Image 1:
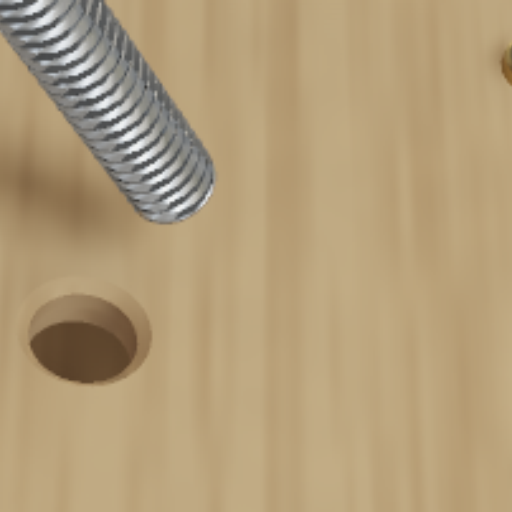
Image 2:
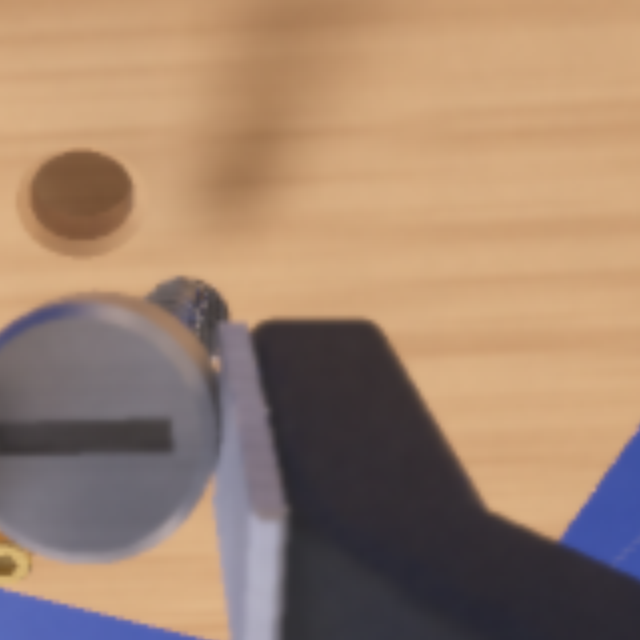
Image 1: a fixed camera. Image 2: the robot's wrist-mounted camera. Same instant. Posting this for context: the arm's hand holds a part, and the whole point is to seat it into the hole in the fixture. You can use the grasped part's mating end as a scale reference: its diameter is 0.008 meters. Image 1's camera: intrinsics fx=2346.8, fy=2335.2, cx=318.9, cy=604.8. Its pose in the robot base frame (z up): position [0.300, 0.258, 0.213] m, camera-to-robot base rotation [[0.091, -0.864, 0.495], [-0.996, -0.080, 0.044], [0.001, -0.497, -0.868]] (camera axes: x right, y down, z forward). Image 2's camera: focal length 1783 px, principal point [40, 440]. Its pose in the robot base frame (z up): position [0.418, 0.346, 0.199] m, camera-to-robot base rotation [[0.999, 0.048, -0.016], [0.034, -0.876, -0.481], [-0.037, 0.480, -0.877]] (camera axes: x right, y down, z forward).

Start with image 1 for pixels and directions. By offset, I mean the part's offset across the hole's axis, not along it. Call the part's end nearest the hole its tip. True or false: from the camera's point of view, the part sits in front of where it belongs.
False
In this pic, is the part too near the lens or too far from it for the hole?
Too far
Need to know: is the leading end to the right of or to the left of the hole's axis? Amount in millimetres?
Right, 5 mm
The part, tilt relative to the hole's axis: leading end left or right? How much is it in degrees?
Right, 28°
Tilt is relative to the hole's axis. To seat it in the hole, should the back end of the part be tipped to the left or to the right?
right
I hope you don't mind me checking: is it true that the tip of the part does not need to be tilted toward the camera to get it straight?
No
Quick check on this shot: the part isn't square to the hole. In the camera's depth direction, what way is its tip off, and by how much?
Away from the camera, 13°
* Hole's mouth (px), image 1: [84, 330]
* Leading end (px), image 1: [175, 186]
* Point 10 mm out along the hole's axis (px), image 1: [97, 259]
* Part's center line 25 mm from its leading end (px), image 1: [53, 17]
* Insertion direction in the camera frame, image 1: [-0.19, 0.49, 0.85]
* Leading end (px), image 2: [186, 321]
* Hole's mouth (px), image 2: [81, 202]
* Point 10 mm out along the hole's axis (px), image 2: [81, 266]
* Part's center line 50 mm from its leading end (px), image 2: [96, 420]
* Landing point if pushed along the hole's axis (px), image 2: [182, 256]
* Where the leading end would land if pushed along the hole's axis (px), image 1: [159, 258]
